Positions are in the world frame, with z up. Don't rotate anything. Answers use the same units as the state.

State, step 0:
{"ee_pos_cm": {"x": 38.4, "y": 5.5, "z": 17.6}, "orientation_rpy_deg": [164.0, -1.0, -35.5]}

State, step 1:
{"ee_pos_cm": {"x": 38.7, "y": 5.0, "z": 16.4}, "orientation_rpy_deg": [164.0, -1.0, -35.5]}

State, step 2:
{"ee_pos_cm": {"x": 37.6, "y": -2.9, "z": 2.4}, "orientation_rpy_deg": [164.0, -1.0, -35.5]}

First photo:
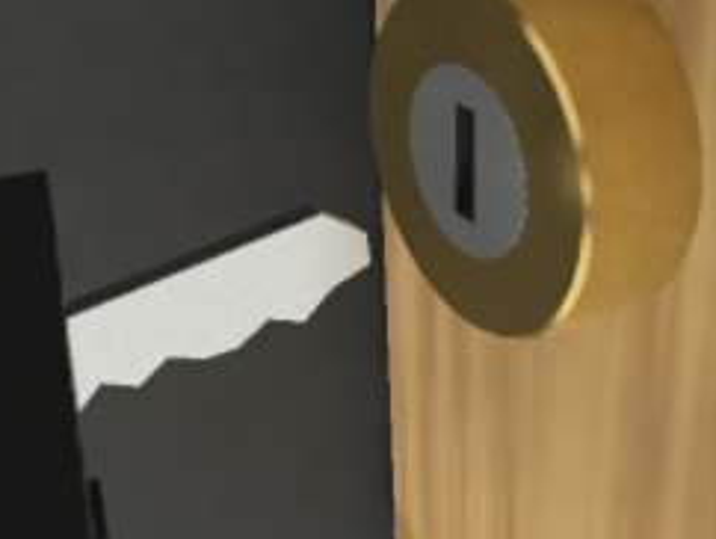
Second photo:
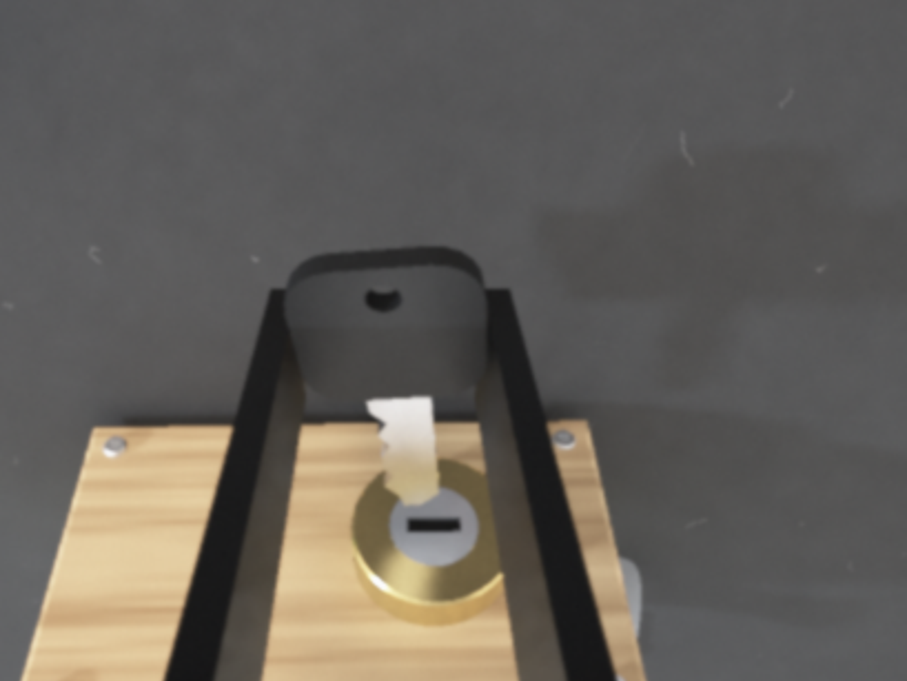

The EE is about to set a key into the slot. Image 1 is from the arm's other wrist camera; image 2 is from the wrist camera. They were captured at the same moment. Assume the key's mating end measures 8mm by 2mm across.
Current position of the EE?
{"x": 37.6, "y": -2.9, "z": 2.4}
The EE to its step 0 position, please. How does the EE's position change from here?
{"x": 0.8, "y": 8.4, "z": 15.2}
